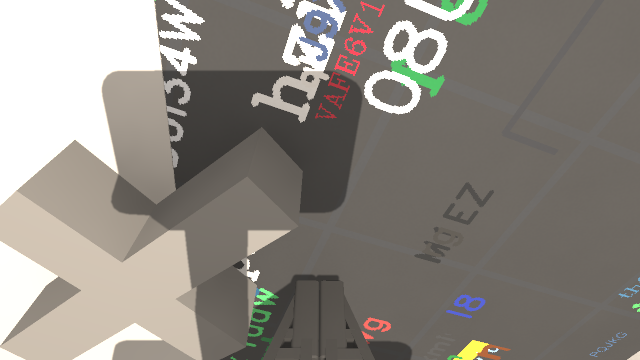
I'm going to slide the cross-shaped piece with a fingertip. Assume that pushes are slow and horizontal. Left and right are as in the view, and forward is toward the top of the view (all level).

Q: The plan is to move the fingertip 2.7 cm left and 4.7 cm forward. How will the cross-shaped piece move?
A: It slides, and turns counterclockwise by about 25° (seen from above).
